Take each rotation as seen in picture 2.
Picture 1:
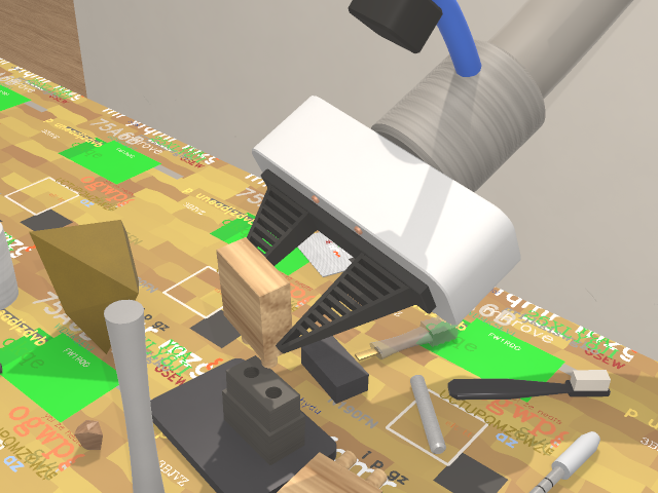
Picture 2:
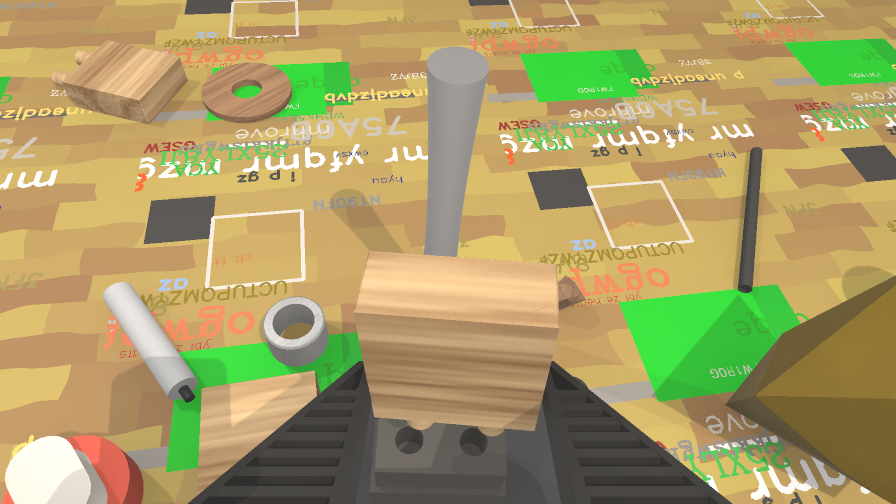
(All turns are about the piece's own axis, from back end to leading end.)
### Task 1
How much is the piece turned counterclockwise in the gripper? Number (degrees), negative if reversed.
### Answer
-5
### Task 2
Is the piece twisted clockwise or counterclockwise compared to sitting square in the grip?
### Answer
Clockwise
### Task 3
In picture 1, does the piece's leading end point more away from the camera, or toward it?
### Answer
Away
